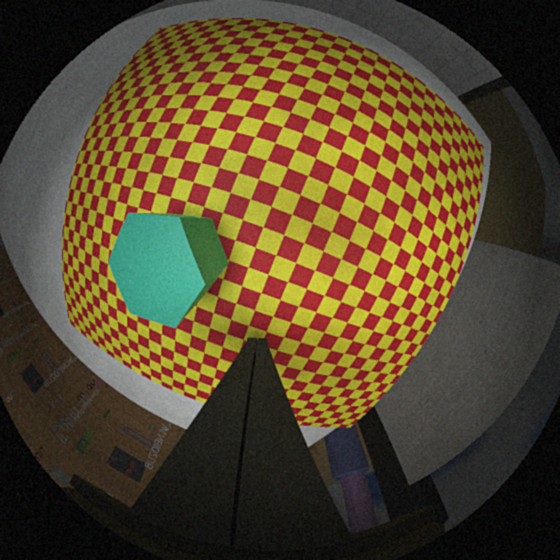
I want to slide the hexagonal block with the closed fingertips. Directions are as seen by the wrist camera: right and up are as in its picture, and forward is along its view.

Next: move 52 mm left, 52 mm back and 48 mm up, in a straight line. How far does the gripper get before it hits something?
About 41 mm

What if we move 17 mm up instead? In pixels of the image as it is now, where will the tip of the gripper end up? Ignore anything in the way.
[256, 320]
